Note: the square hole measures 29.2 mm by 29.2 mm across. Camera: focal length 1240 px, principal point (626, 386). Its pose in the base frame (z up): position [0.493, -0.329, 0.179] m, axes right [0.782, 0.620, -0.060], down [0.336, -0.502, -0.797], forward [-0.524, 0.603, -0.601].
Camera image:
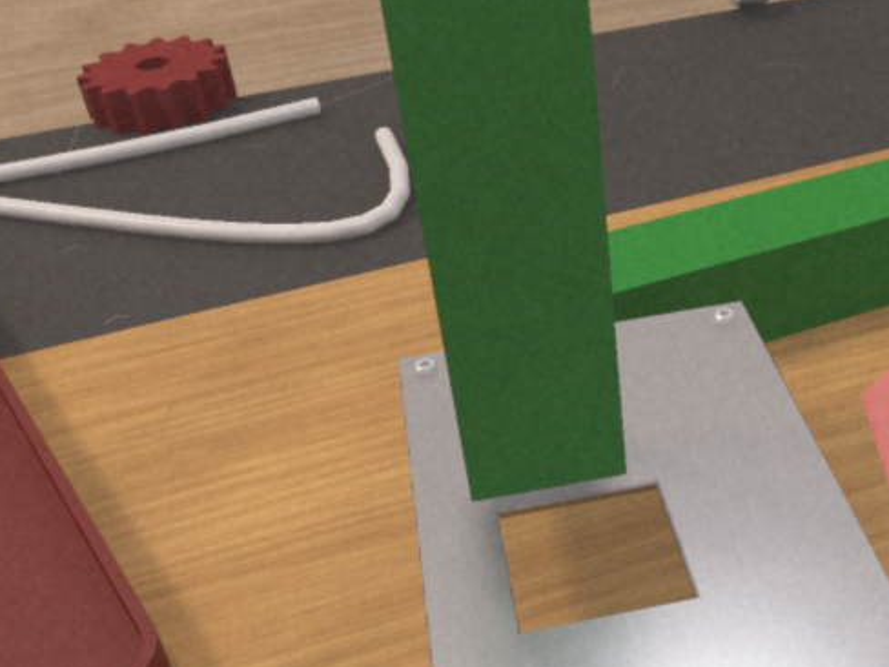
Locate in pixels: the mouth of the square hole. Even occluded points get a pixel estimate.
(592, 551)
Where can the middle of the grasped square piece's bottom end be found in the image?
(539, 444)
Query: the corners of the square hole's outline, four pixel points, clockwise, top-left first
(497, 511), (656, 481), (697, 596), (520, 631)
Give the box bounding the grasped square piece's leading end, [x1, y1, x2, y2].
[465, 393, 619, 501]
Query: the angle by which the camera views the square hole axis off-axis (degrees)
46°
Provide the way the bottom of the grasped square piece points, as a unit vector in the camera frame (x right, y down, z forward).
[0.06, 0.80, 0.60]
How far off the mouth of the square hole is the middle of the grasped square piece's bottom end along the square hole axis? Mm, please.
10.4 mm
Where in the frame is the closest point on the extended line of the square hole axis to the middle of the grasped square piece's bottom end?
(588, 506)
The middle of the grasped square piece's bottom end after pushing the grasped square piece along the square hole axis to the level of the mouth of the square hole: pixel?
(545, 488)
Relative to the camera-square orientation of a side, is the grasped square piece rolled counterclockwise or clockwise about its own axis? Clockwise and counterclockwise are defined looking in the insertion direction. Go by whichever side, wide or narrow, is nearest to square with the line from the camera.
counterclockwise
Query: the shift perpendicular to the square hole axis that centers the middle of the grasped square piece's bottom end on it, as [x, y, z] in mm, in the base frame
[17.6, -7.6, 0.0]
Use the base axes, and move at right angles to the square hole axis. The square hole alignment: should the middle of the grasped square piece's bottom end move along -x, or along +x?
+x
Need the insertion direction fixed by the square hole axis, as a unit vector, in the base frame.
[0.00, 0.00, -1.00]
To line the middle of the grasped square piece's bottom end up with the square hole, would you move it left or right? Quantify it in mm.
right, 7.0 mm
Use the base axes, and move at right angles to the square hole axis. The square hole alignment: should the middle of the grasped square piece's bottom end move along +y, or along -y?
-y
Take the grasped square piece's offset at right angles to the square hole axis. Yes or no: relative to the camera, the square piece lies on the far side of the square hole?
Yes
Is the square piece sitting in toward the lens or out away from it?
out
